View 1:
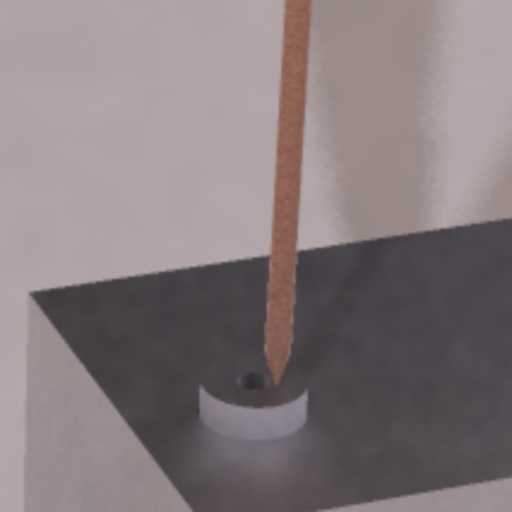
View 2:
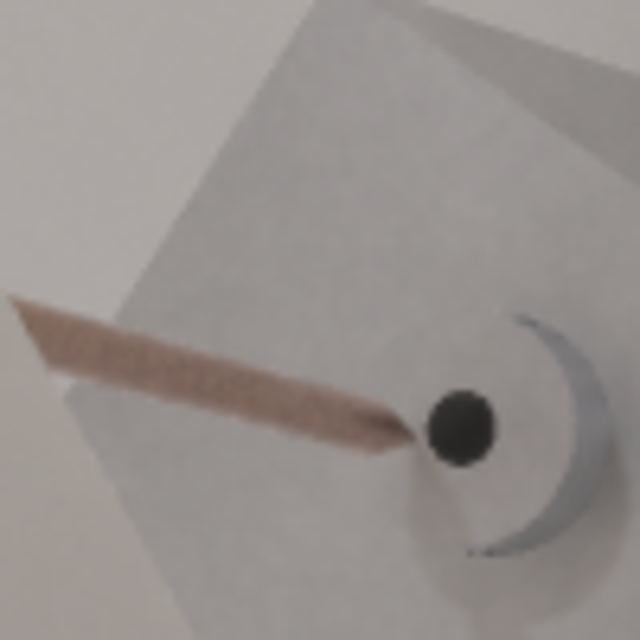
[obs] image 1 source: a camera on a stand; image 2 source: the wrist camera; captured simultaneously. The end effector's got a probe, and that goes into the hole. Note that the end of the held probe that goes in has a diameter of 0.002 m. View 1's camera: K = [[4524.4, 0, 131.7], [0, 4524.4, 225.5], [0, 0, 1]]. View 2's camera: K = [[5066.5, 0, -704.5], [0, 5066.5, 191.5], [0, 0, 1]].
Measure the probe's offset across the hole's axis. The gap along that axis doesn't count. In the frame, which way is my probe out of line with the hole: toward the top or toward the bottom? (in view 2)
bottom
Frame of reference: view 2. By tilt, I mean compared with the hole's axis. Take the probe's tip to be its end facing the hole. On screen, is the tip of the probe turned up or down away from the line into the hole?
down
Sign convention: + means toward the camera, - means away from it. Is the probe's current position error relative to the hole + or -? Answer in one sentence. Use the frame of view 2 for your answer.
The error is -.
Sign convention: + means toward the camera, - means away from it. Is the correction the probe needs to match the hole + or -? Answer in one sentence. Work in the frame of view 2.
The correction is +.
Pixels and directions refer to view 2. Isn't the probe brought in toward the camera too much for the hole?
No
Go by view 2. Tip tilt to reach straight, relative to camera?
3° away from the camera.
